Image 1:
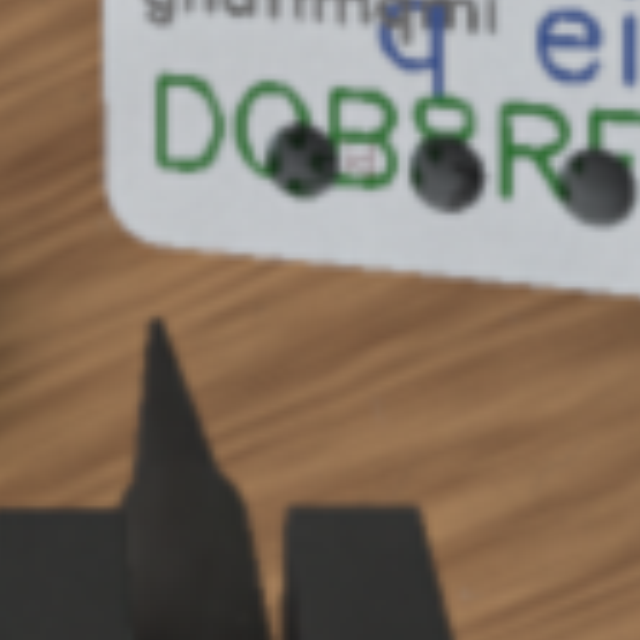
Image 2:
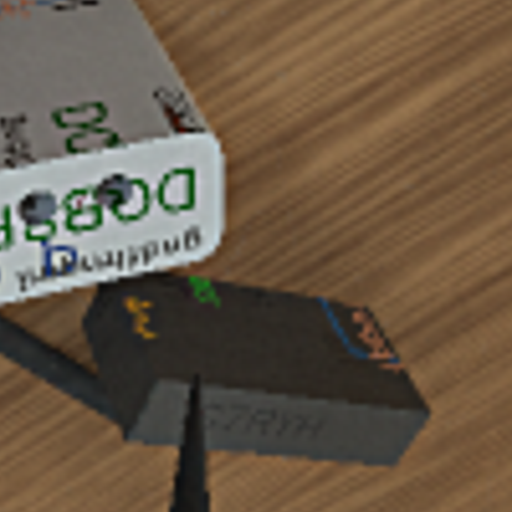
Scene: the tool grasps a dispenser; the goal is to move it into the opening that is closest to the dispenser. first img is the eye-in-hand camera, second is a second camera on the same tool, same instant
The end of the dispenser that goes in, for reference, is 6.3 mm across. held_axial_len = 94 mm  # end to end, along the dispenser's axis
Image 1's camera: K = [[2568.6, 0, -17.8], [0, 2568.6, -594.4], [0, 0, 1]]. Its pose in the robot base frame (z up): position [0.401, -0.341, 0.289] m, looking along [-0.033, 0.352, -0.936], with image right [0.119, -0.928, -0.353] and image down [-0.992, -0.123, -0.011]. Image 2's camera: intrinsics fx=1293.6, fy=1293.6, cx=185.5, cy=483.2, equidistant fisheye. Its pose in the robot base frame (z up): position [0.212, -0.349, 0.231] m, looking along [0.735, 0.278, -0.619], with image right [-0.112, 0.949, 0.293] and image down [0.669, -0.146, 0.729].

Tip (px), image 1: (155, 326)
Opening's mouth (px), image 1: (302, 160)
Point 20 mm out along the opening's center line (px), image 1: (243, 226)
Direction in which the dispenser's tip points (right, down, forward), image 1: [0.02, 0.00, 1.00]
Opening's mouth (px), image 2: (114, 191)
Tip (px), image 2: (196, 377)
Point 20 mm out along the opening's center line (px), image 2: (148, 268)
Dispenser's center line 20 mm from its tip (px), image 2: (190, 488)
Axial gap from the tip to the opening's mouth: 44.2 mm
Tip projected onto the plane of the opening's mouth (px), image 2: (114, 191)
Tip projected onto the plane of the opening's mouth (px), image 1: (302, 162)
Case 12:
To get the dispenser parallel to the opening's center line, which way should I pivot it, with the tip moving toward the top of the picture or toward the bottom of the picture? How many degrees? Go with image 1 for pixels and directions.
Down, 1°
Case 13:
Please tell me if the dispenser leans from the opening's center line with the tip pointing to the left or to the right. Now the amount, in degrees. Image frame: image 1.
Left, 20°
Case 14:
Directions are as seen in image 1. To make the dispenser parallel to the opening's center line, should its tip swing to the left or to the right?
Right
